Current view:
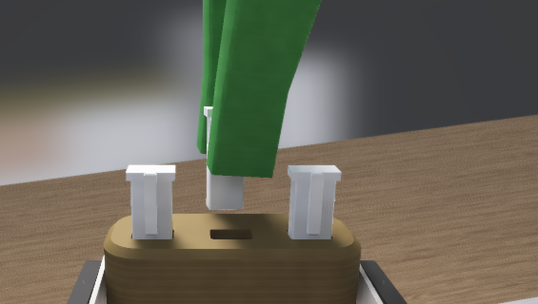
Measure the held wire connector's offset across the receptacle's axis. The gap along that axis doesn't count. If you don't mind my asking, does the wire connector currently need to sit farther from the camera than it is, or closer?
closer

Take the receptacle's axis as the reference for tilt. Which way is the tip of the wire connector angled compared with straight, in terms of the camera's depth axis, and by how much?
Toward the camera, 3°

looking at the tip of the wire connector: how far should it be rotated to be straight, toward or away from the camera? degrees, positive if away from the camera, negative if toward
+3°

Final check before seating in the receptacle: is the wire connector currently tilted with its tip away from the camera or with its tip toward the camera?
It is tilted with its tip 3° toward the camera.

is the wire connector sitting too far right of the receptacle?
no

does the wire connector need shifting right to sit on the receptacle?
yes

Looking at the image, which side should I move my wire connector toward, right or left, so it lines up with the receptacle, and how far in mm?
Right, 2 mm
